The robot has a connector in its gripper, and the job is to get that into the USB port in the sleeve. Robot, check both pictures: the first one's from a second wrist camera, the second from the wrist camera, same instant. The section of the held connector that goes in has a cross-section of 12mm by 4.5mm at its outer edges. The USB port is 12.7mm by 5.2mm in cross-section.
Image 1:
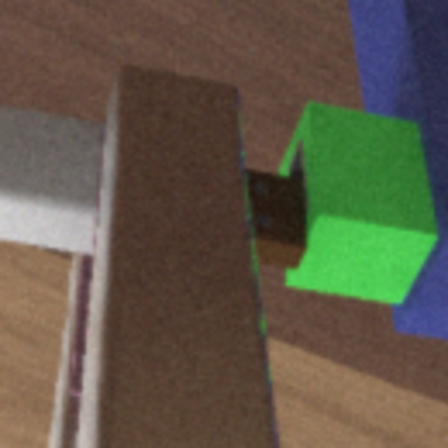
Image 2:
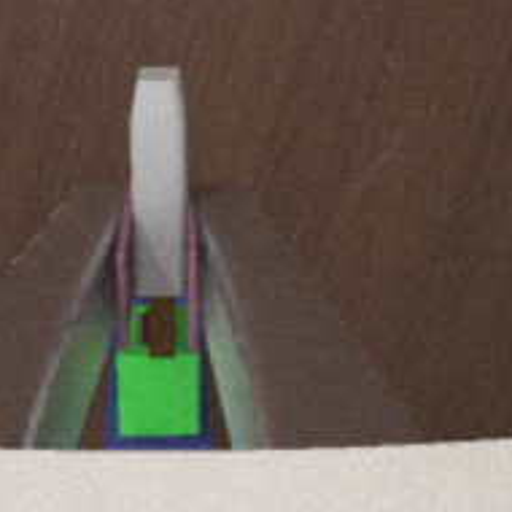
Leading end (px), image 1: (301, 224)
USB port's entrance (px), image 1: (297, 191)
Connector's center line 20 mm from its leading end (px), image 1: (146, 196)
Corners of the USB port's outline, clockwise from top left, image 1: (300, 144), (306, 213), (294, 240), (289, 171)
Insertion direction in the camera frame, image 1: [0.97, 0.17, 0.19]
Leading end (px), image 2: (162, 344)
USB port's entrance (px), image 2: (157, 328)
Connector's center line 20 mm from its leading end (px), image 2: (160, 234)
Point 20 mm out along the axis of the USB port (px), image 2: (155, 222)
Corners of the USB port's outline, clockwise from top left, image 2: (142, 314), (171, 313), (172, 343), (142, 344)
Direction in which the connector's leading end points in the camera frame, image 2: [0.01, 0.97, 0.25]
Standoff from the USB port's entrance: 0 mm
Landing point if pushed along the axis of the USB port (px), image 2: (162, 344)
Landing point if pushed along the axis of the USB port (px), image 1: (302, 224)
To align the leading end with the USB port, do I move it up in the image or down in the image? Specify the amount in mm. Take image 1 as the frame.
4 mm up
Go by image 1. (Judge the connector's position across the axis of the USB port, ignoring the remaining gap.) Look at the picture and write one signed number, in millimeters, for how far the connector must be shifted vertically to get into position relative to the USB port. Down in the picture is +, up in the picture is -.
-4 mm
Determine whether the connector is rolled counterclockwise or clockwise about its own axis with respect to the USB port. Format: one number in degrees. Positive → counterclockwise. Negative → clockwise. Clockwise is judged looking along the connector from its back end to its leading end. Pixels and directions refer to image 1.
-1
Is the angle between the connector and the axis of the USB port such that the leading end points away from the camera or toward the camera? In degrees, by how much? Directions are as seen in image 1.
0°
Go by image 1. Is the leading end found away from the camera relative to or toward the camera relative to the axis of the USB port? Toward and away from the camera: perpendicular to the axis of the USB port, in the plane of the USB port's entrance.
Toward
